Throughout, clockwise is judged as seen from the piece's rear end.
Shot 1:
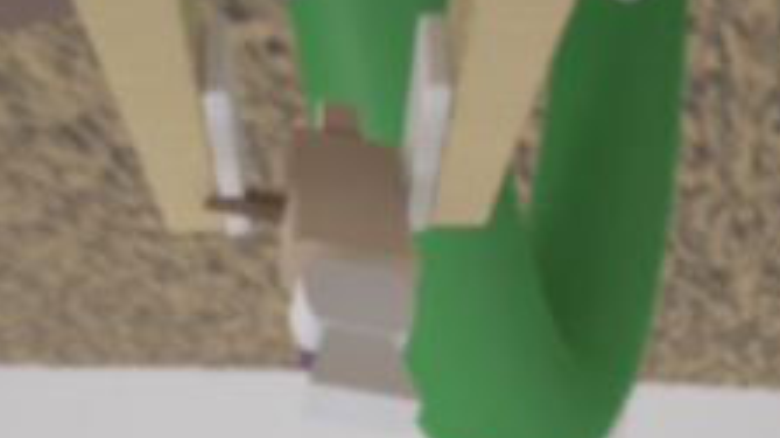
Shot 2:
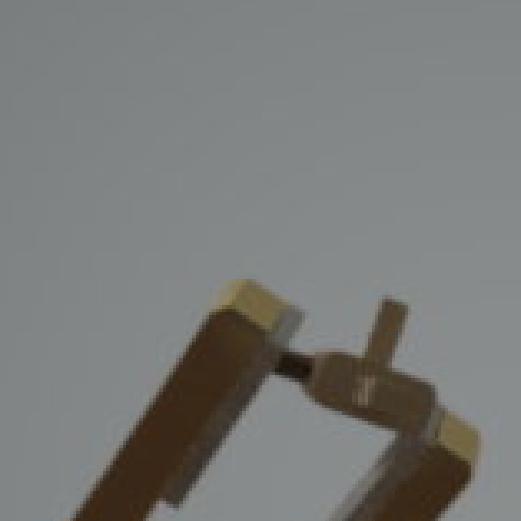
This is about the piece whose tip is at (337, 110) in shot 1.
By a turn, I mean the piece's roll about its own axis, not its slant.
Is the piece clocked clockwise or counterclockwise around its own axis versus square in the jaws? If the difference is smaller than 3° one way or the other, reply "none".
clockwise
